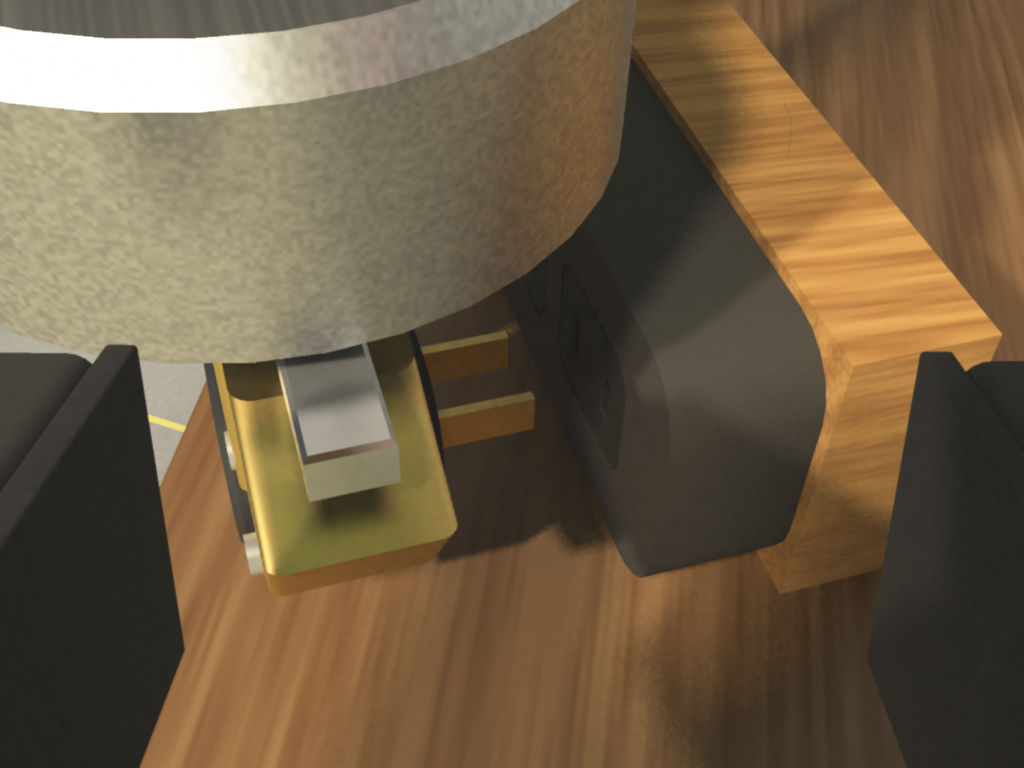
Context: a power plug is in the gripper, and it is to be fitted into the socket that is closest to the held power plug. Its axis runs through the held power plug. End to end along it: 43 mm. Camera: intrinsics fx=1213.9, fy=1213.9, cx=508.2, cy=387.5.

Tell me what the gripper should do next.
It's lined up and straight, so guide it straight in.
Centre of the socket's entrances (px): [589, 366]
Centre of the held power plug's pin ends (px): [521, 378]
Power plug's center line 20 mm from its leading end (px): [387, 405]
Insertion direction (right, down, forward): [0.96, -0.20, 0.21]
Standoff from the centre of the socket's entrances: 10.4 mm
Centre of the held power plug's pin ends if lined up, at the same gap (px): [522, 379]
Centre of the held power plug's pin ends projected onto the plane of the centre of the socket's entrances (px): [589, 364]
